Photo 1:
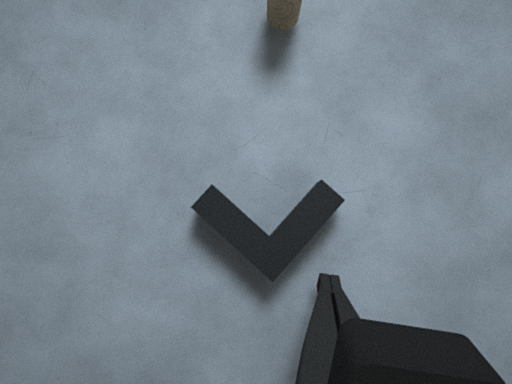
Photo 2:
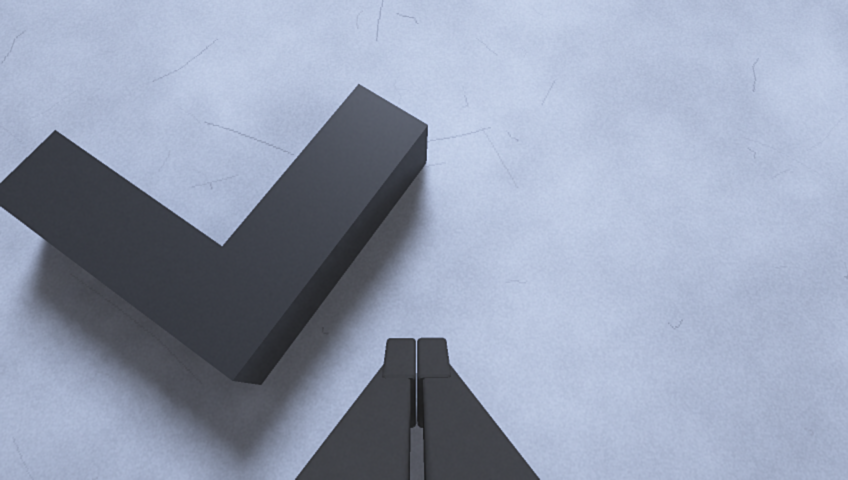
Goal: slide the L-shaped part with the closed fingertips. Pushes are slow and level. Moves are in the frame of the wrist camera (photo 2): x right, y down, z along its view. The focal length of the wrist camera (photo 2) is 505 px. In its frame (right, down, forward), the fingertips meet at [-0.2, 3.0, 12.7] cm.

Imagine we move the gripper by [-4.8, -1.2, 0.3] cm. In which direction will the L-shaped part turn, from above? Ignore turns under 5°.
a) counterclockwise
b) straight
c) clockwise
c

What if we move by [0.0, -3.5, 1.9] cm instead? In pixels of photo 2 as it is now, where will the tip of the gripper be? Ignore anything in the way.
[417, 222]
